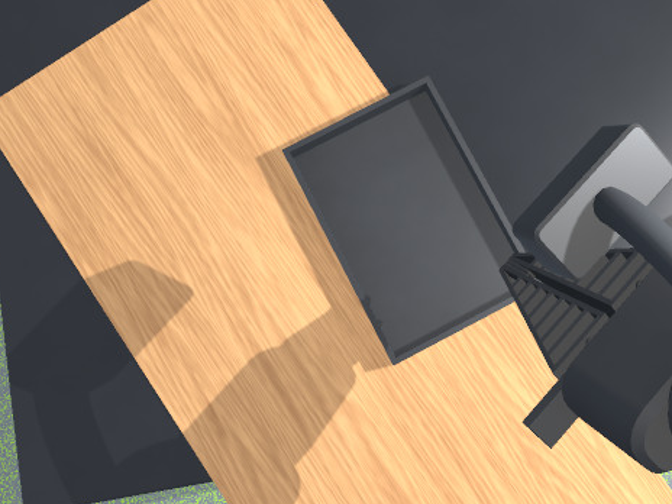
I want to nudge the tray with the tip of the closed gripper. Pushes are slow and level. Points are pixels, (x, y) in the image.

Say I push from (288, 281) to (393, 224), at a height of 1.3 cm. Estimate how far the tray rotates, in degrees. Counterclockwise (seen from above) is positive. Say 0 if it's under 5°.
0
